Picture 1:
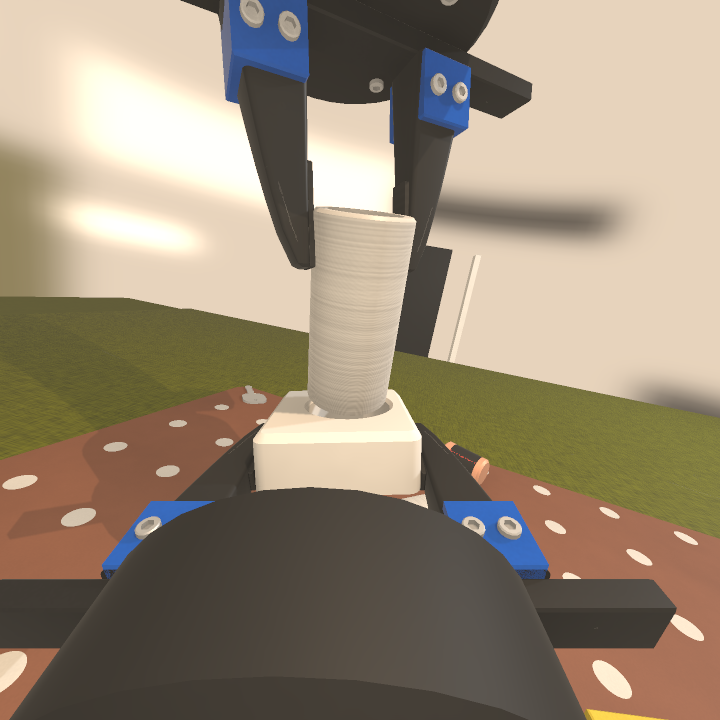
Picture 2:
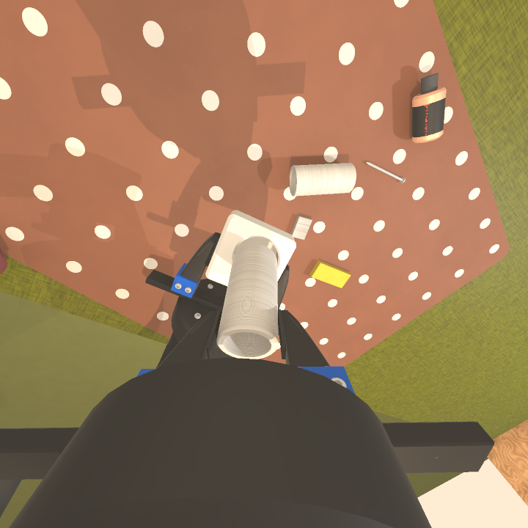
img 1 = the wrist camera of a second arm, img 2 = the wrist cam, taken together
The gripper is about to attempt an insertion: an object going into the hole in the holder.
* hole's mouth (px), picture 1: (348, 403)
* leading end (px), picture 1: (347, 391)
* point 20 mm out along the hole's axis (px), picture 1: (348, 350)
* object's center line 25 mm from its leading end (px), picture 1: (353, 328)
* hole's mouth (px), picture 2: (256, 258)
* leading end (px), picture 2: (255, 261)
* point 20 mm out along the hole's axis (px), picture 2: (255, 270)
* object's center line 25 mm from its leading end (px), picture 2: (252, 289)
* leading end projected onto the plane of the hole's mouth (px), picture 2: (255, 258)
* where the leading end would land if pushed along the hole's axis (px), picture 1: (347, 403)
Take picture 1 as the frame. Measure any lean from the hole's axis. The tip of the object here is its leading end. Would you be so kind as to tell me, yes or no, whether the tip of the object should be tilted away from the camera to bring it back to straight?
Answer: No
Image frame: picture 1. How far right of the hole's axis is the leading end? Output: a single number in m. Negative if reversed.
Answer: -0.0006
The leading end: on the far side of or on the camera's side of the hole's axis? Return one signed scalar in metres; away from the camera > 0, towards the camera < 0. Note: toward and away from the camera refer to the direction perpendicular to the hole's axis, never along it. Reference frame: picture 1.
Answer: -0.0002
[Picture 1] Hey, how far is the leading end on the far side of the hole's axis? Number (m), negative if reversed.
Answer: -0.0002
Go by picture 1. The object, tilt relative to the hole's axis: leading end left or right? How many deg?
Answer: 5.5° left
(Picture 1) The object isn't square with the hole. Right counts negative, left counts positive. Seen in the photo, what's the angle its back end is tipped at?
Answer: -5.5°
